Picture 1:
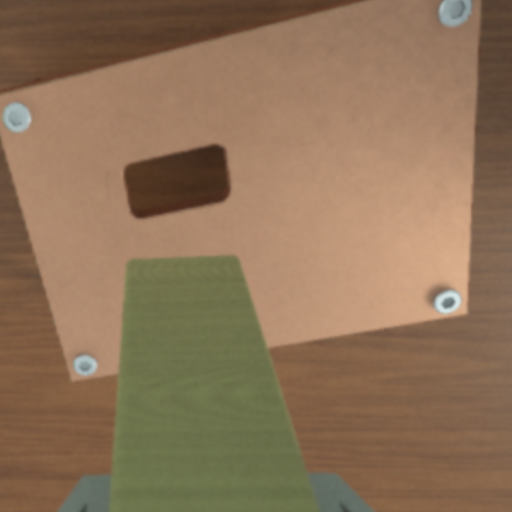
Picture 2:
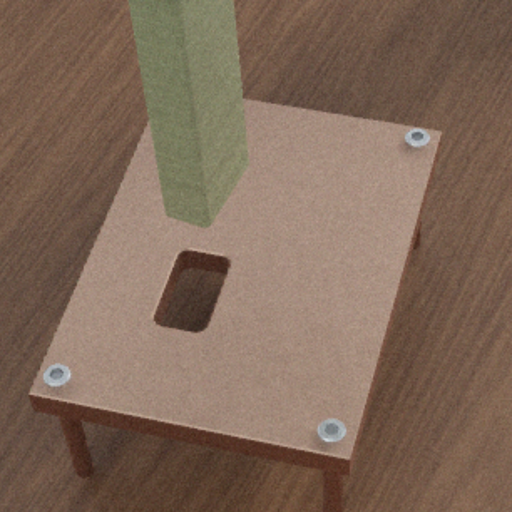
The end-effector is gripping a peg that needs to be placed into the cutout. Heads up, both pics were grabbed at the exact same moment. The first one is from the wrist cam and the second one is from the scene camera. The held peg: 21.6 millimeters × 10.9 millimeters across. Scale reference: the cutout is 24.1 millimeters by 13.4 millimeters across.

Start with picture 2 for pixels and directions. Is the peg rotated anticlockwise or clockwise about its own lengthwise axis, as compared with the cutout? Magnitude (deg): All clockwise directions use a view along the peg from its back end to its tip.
Clockwise, 10 deg
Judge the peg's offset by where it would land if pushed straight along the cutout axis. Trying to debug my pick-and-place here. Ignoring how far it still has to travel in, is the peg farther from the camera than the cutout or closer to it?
Closer
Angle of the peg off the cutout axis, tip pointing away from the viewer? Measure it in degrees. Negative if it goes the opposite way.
0
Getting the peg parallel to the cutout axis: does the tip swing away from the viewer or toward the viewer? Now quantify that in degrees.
0 deg
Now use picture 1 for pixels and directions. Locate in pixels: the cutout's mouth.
(176, 183)
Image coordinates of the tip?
(182, 281)
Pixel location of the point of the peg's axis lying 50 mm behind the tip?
(198, 426)
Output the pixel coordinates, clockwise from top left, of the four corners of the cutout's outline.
(120, 166), (224, 142), (232, 200), (132, 221)
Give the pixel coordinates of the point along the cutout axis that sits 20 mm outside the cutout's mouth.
(180, 209)
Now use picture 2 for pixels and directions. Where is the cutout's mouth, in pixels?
(191, 289)
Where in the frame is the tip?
(208, 191)
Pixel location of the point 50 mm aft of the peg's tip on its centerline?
(184, 11)
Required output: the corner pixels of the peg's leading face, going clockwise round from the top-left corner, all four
(210, 156), (244, 166), (206, 227), (170, 216)
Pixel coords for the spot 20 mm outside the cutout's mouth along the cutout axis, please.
(184, 235)
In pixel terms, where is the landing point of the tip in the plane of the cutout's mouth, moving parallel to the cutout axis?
(221, 301)
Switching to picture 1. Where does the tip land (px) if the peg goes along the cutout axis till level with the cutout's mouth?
(174, 217)
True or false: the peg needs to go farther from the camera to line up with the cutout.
False
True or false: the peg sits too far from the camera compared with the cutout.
True
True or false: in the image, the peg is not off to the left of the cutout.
False
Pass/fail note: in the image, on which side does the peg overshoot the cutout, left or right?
Left
